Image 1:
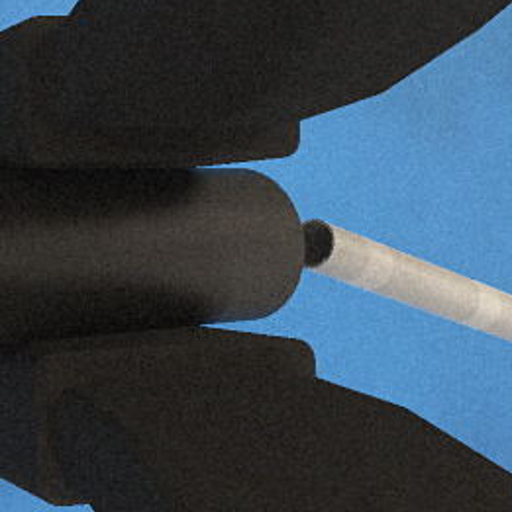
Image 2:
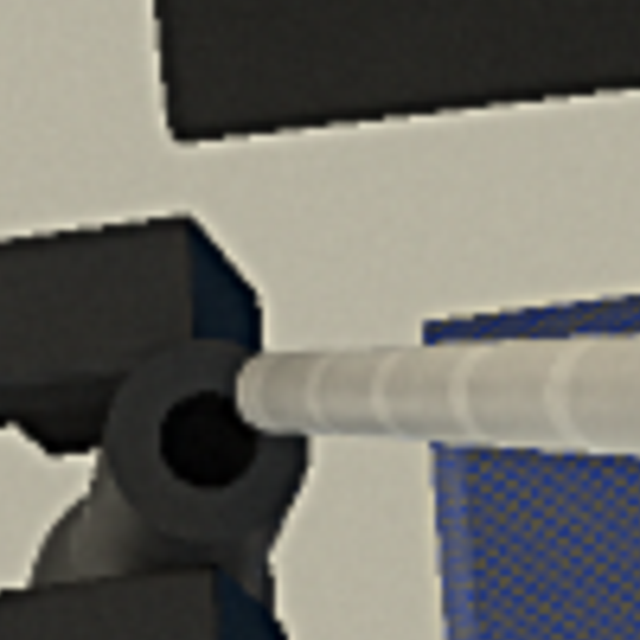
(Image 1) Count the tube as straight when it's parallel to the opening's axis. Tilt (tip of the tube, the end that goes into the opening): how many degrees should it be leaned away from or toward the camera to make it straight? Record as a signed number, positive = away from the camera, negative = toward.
3°
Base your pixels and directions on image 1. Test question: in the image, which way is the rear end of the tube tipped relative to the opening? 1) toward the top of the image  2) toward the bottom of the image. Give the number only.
2
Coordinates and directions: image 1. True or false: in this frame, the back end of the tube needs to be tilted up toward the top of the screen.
True
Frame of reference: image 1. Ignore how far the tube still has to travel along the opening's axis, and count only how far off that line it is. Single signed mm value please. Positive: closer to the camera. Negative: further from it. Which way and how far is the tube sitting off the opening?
-2.7
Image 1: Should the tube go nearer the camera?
Yes
